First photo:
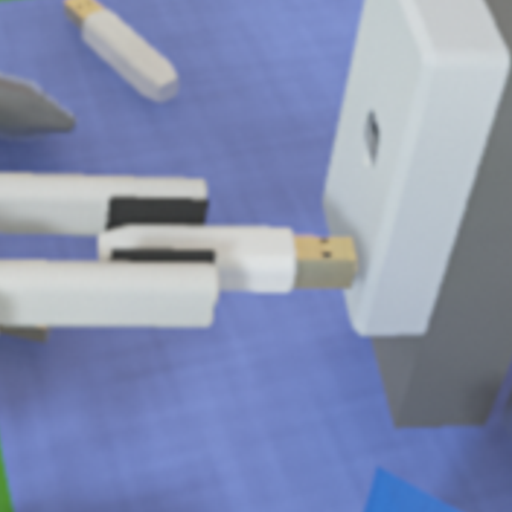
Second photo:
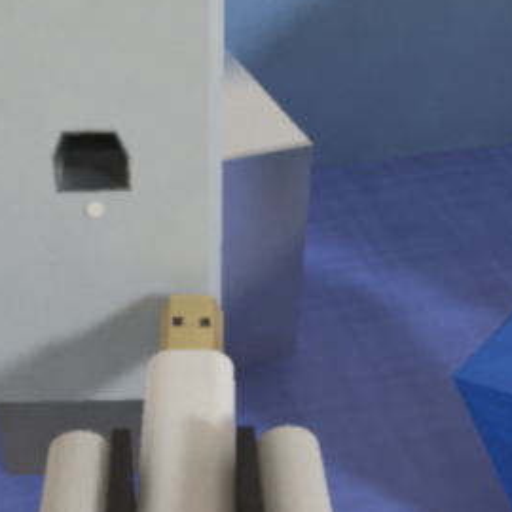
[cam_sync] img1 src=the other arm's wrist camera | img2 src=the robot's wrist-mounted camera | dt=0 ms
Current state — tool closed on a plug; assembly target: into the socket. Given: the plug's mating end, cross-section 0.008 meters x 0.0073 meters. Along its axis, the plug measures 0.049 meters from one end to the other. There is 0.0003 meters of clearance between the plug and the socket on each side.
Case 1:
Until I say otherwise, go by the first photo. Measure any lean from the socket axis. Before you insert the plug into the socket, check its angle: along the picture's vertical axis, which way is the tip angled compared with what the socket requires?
Down
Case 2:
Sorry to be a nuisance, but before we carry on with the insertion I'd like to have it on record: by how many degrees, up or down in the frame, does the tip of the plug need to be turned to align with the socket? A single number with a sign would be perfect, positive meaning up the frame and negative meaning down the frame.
+2°
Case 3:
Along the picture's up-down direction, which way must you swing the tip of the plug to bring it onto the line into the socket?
Upward
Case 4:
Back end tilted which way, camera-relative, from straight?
Away from the camera.
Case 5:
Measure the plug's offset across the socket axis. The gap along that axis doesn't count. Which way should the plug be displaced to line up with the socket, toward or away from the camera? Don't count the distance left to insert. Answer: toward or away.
toward
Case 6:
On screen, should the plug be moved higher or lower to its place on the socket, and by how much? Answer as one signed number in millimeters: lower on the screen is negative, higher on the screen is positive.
+23.9 mm
